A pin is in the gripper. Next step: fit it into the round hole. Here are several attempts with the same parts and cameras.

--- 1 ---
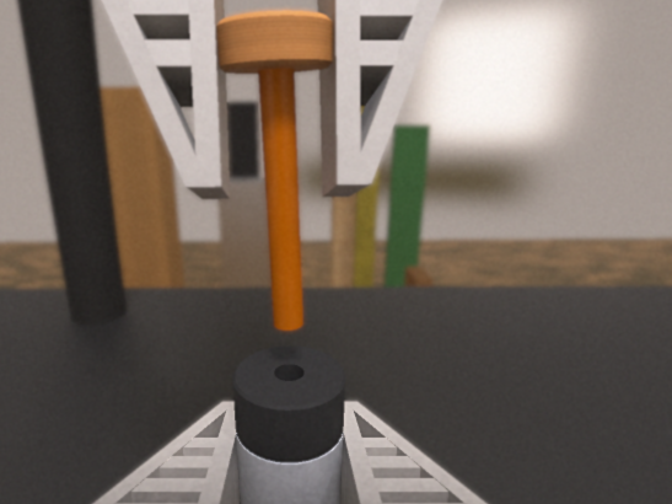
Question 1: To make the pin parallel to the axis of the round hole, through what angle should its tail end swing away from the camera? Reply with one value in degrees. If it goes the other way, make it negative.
0.1
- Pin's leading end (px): [288, 323]
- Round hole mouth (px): [289, 372]
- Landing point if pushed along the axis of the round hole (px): [289, 372]
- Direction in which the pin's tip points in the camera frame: [0.04, 0.93, 0.36]
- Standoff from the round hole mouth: 8.0 mm

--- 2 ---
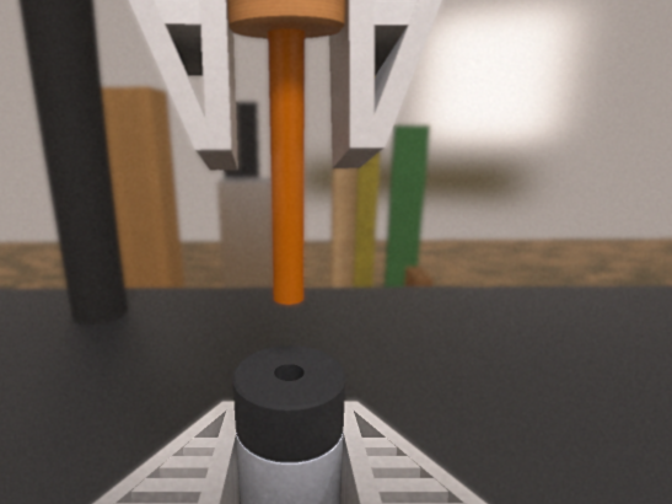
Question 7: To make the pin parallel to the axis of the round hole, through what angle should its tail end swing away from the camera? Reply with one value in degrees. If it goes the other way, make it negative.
0.0
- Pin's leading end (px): [288, 298]
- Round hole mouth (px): [289, 372]
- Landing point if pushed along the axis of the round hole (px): [289, 372]
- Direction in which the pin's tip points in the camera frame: [0.01, 0.93, 0.36]
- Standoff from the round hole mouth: 11.8 mm
